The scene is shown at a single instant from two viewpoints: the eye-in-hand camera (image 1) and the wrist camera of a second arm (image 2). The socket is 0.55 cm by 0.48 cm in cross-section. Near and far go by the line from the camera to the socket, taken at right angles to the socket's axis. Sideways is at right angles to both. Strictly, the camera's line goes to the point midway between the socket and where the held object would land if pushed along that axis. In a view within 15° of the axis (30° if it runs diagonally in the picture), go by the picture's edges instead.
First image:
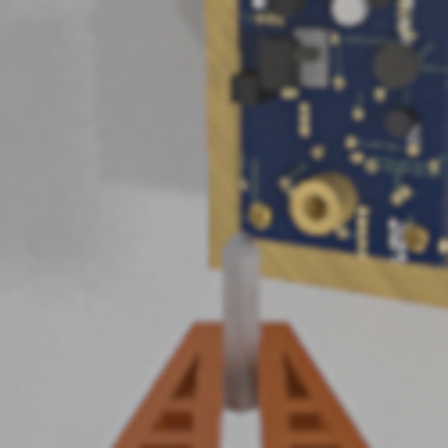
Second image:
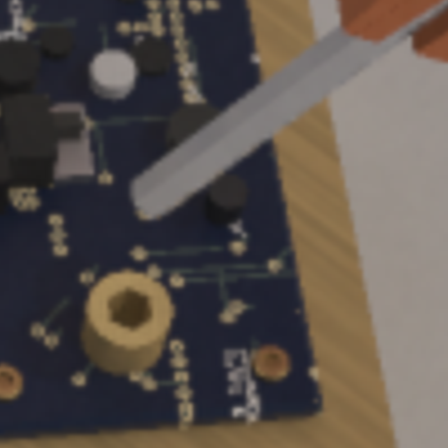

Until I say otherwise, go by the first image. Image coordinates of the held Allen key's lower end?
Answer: (241, 245)
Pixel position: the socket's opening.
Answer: (315, 207)
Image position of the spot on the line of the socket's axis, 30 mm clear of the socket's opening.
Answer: (231, 254)
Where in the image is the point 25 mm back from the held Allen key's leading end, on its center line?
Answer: (241, 305)
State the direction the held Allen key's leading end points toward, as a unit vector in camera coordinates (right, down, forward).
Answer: [0.02, -0.36, 0.93]
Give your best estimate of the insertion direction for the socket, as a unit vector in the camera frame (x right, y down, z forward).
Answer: [0.50, -0.28, 0.82]
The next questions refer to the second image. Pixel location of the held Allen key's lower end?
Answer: (147, 198)
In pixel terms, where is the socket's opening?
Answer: (130, 309)
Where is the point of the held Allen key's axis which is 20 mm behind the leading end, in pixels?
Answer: (271, 107)
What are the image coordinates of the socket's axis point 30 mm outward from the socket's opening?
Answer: (166, 168)
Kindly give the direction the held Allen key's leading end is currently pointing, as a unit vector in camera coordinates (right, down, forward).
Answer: [-0.51, 0.35, 0.78]
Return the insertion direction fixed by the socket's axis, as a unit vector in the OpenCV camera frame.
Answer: [-0.04, 0.41, 0.91]
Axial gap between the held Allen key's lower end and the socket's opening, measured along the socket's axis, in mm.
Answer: 25 mm
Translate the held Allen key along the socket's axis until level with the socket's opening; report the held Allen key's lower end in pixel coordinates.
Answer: (119, 312)
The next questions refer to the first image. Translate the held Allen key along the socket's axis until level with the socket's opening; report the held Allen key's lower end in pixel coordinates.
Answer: (308, 208)
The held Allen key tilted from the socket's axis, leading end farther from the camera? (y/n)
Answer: Yes
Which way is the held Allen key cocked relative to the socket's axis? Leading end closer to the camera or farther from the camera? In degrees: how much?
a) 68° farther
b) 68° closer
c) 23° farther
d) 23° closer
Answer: c
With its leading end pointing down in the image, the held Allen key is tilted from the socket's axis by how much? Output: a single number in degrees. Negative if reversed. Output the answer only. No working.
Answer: -17
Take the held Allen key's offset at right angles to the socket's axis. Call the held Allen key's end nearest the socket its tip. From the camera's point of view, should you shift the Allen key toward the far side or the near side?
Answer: The near side
